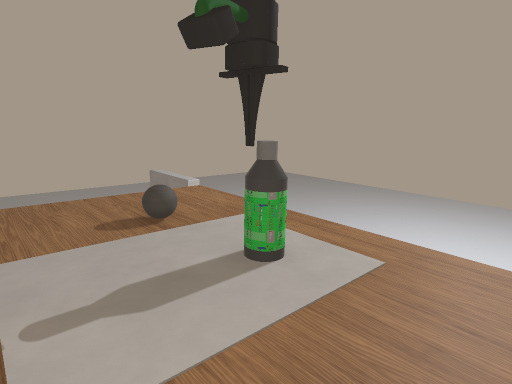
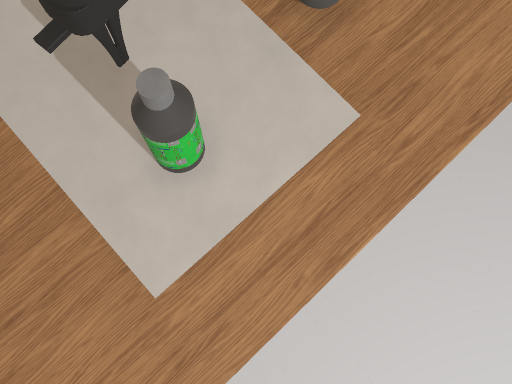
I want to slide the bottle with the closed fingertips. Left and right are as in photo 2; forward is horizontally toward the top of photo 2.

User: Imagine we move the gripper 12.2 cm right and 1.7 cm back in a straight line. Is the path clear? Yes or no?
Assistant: No
